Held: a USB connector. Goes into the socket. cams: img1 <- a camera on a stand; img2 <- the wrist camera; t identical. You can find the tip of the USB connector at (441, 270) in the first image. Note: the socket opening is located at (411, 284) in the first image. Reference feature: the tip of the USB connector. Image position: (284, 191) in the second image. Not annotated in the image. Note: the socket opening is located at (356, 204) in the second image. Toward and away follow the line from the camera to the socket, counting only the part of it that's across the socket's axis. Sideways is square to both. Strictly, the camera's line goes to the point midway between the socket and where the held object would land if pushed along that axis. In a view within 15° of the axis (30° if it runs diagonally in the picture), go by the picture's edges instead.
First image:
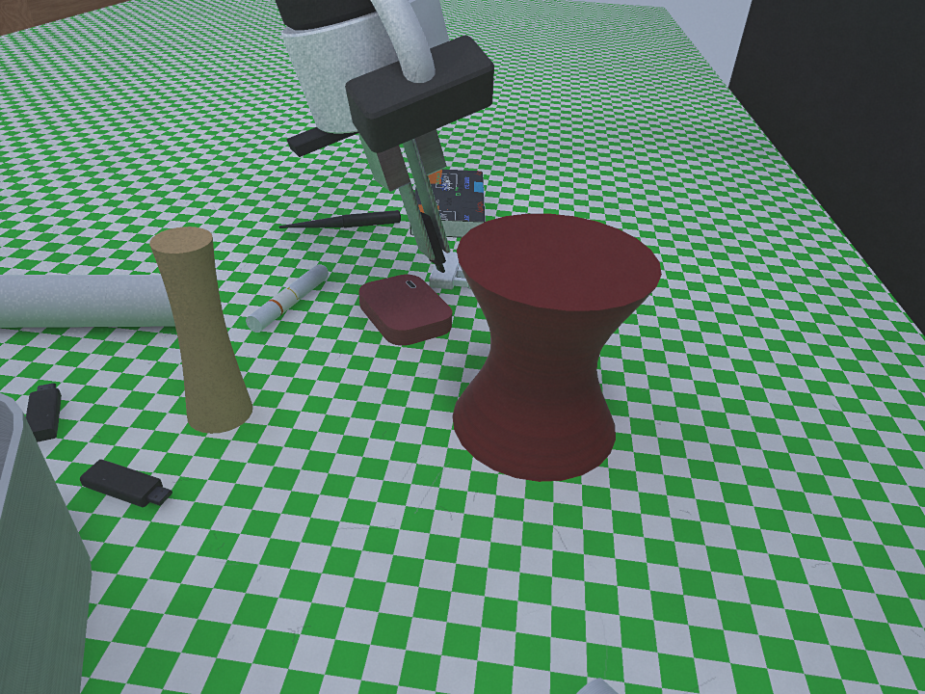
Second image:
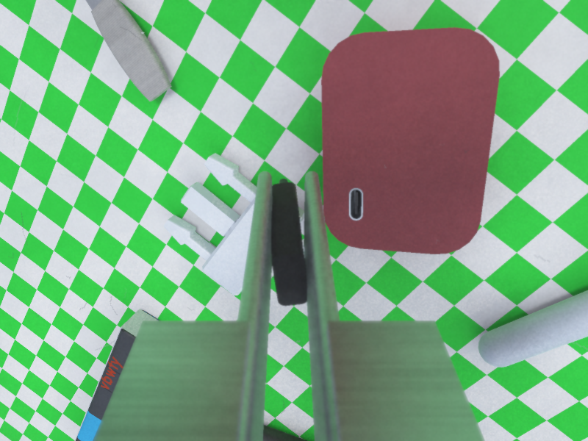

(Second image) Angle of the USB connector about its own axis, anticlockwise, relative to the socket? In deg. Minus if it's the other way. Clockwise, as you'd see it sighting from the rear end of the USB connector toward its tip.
+3

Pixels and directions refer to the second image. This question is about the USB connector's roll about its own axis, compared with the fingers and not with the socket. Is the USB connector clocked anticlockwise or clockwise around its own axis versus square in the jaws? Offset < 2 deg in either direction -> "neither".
anticlockwise

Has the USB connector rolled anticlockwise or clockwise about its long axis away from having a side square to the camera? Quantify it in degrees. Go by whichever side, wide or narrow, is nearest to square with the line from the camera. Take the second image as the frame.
anticlockwise, 3 deg

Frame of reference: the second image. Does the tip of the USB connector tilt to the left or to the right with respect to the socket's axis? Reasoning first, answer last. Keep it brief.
Tip at (284, 191)
30 mm back along its center line: (289, 255)
If it were straight, that would be at (245, 237)
The difference has a component of 46.7 px to the right
At about 4.72 px/mm, that's 46.7 / 4.72 = 9.9 mm
Its rear end leans asin(9.9 / 30) = 19° that way, so its tip points to the left
Answer: left
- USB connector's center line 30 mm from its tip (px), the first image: (426, 228)
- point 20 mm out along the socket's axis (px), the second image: (345, 232)
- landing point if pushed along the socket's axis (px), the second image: (292, 182)
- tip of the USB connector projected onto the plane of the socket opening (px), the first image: (440, 282)
